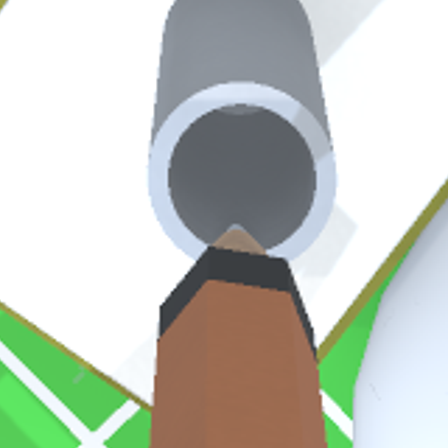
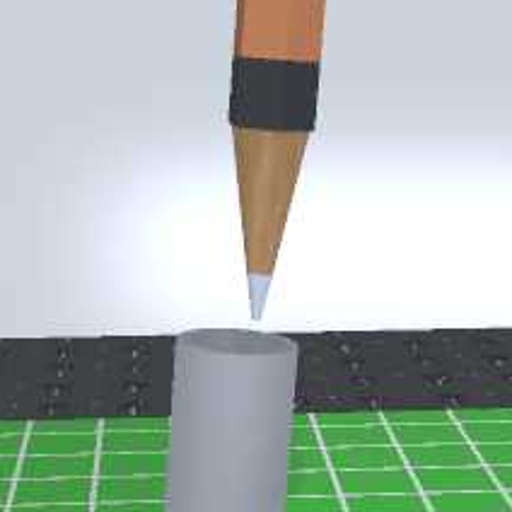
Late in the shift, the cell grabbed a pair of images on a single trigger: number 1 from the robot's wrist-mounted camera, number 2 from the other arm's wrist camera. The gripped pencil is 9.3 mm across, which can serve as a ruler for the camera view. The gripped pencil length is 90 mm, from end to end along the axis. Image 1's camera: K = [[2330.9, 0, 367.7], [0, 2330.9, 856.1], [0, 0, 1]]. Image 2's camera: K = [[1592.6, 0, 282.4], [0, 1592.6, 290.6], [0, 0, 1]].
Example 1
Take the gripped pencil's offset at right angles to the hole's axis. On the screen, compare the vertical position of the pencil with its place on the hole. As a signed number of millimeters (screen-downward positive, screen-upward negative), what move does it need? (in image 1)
-3 mm
